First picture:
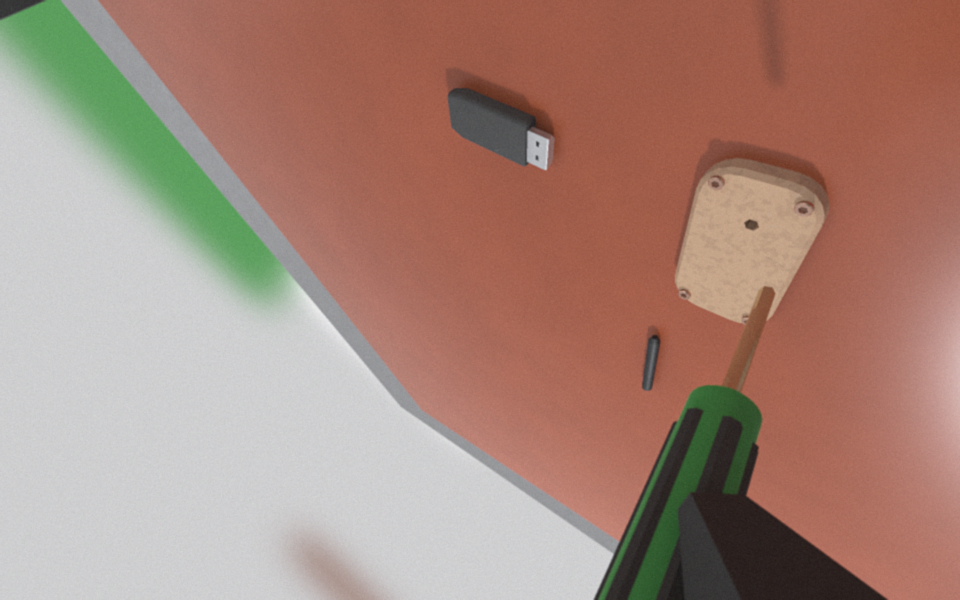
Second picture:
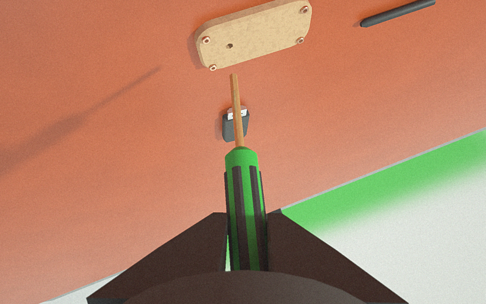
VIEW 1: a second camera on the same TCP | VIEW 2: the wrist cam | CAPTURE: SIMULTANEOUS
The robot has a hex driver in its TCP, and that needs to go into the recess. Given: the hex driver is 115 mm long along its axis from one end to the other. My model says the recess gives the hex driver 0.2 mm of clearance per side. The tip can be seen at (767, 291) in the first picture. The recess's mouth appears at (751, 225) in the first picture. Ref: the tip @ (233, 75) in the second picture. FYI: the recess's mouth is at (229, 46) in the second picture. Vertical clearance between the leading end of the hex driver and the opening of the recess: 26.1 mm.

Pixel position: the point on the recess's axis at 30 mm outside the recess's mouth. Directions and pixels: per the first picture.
(707, 294)
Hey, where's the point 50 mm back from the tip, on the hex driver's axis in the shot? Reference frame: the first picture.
(712, 440)
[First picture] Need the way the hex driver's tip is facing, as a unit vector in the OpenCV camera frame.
[0.57, -0.56, 0.60]
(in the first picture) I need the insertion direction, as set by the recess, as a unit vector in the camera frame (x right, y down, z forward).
[0.62, -0.68, 0.39]
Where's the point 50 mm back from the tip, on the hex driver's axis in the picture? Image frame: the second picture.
(242, 174)
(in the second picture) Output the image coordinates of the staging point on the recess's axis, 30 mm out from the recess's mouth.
(247, 92)
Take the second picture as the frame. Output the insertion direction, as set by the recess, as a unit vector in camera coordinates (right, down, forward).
[-0.31, -0.88, 0.37]
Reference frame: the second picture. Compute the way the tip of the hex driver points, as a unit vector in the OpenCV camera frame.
[-0.09, -0.89, 0.46]
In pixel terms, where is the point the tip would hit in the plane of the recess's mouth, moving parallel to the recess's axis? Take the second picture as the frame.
(217, 32)
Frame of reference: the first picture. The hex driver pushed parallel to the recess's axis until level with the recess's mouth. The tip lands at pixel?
(803, 226)
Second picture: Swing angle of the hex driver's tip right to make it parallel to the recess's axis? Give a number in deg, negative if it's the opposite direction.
-12
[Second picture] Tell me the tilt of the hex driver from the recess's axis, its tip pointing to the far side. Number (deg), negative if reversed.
+7
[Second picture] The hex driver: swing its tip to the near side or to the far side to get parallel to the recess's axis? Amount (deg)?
Near side, 7 deg
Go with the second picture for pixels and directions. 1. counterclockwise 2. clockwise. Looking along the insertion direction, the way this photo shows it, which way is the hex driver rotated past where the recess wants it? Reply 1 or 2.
1
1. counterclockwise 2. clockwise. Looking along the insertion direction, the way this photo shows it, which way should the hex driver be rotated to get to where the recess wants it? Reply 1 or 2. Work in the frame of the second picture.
2
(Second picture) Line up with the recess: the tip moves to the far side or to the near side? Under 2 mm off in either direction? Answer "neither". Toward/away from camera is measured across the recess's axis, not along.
Far side
